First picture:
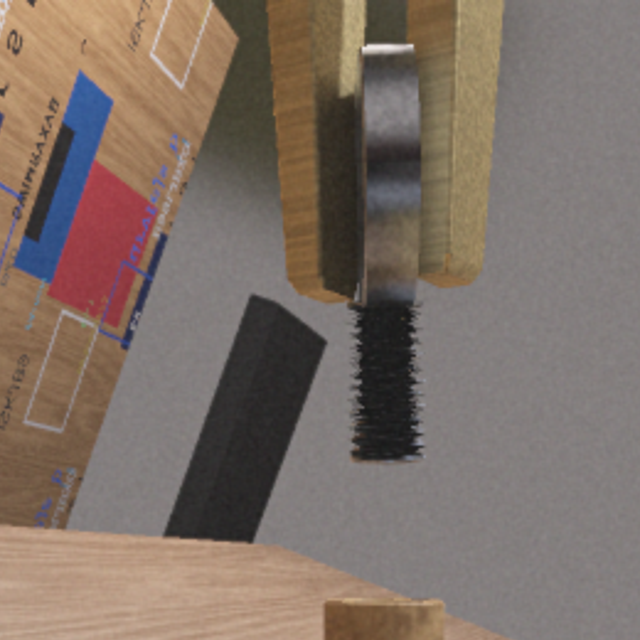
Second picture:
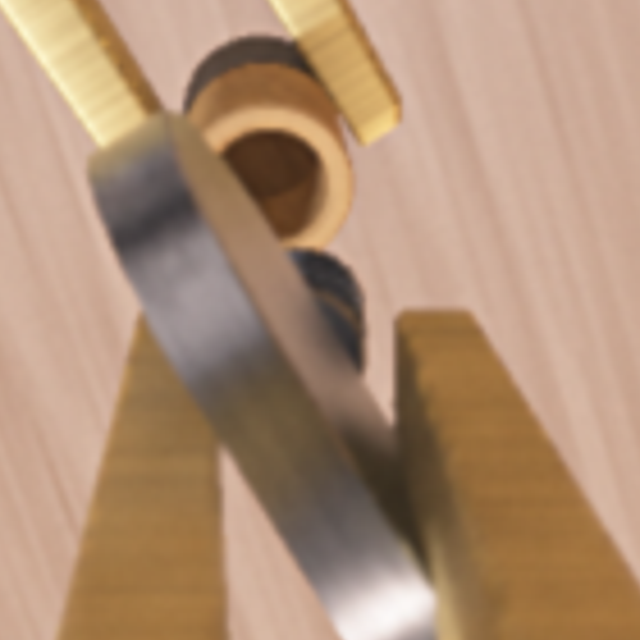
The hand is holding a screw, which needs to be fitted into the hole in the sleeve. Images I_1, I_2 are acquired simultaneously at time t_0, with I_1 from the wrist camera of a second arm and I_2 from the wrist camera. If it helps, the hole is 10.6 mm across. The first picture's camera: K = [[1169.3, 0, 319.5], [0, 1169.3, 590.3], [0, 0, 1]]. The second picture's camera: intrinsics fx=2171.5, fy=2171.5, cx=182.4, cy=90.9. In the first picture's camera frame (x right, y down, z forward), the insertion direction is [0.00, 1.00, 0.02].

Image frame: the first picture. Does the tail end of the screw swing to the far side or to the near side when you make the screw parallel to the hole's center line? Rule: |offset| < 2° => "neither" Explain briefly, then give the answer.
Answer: If it were straight, the screw would be seen about 95° from end-on
It's seen about 84° from end-on
Its tail end leans 95 - 84 = 11° to the near side, so its tip points to the far side
Final answer: Far side

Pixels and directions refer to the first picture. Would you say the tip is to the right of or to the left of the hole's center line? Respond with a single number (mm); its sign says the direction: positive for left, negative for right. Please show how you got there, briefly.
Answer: Tip at [387, 460], hole at [384, 600]
Gap along the axis ≈ 17.6 mm
Pushed straight in, it lands at [386, 598]
Its miss has a component of 2.5 px right
Scale that way ≈ 7.95 px/mm
Offset = 2.5 / 7.95 = 0.3 mm
Final answer: -0.3

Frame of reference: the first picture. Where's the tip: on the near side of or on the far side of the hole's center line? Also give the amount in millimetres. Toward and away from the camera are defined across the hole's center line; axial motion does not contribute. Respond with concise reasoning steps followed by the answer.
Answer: The first picture: tip at [387, 460], hole at [384, 600]
The second picture: tip at [304, 306], hole at [269, 187]
Let g be the gap along the axis, d the offset away from the first picture's camera, and s the offset to the right in the first picture
s ≈ 0.3 mm
In the first picture it looks 17.8 mm out along the axis: 1.0 g + 0.03 d = 17.8
In the second picture it looks 9.7 mm out along the axis: 0.3 g + 0.89 d + 0.35 s = 9.7
Solving: g = 17.7 mm, d = 4.8 mm
Final answer: Far side, 4.8 mm

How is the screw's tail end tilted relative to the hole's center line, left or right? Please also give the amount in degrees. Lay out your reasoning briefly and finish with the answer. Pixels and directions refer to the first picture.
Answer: Tip at [387, 460]
30 mm back along its center line: [383, 215]
If it were straight, that would be at [388, 224]
The difference has a component of 4.5 px left
At about 8.03 px/mm, that's 4.5 / 8.03 = 0.6 mm
Its tail end leans asin(0.6 / 30) = 1° that way, so its tip points right
Final answer: Left, 1°
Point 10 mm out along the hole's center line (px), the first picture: [384, 519]
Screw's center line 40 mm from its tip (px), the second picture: [292, 425]
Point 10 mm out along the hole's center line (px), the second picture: [273, 223]
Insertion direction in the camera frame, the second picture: [0.00, -0.25, 0.97]
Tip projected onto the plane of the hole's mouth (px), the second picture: [293, 236]
